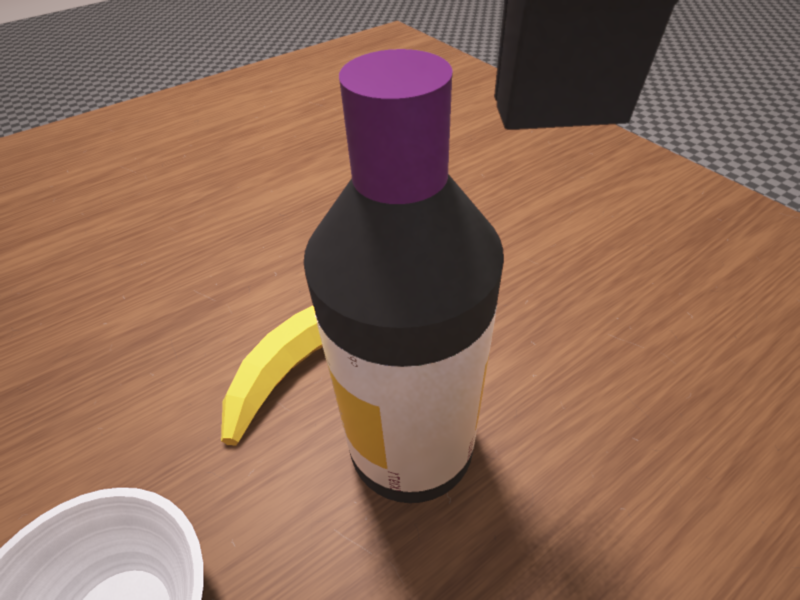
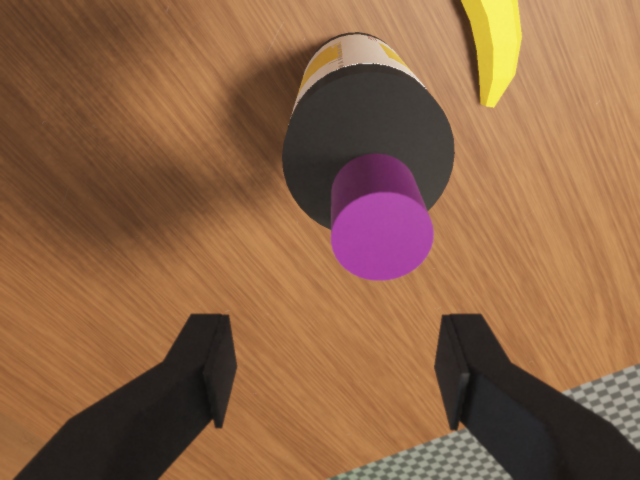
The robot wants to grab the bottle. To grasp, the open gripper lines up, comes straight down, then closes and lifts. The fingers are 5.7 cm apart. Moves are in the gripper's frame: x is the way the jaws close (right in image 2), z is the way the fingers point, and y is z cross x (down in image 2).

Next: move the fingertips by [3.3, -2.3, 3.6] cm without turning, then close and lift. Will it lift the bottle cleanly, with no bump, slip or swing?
No.

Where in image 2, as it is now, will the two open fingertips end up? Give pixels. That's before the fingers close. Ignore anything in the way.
[347, 209] and [526, 208]
